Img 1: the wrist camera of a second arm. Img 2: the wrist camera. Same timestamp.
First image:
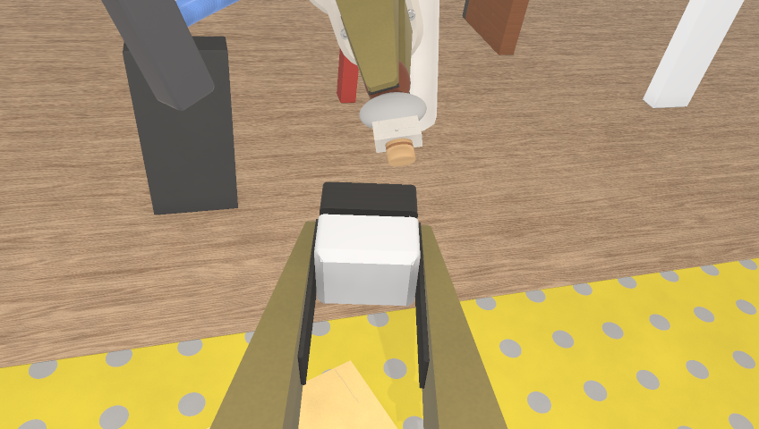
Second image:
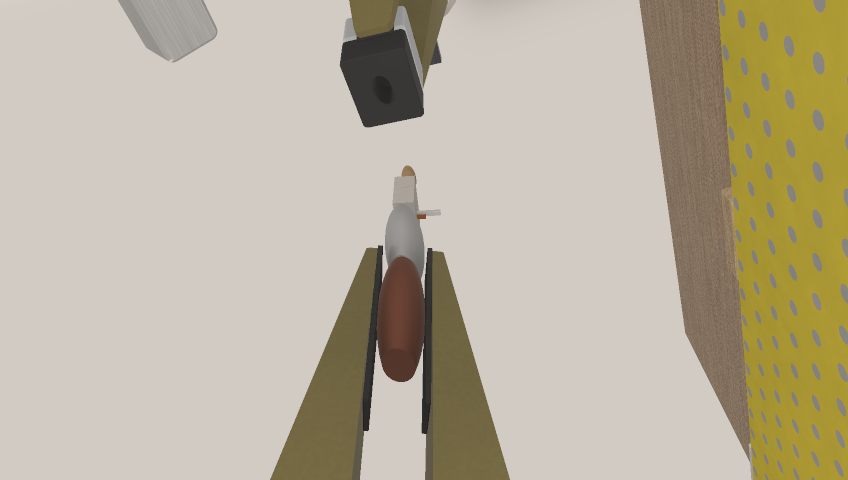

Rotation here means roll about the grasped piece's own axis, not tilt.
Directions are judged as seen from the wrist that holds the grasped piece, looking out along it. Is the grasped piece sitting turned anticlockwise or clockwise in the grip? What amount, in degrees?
Anticlockwise, 8.3 degrees
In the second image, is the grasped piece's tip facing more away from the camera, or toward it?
Away
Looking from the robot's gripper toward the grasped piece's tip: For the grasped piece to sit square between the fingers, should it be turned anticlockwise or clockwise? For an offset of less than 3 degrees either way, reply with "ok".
Clockwise
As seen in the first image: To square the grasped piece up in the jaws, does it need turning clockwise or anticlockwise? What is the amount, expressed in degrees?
Anticlockwise, 8.3 degrees
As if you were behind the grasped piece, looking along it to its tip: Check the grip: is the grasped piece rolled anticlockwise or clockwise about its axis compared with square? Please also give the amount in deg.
Anticlockwise, 8.3 degrees
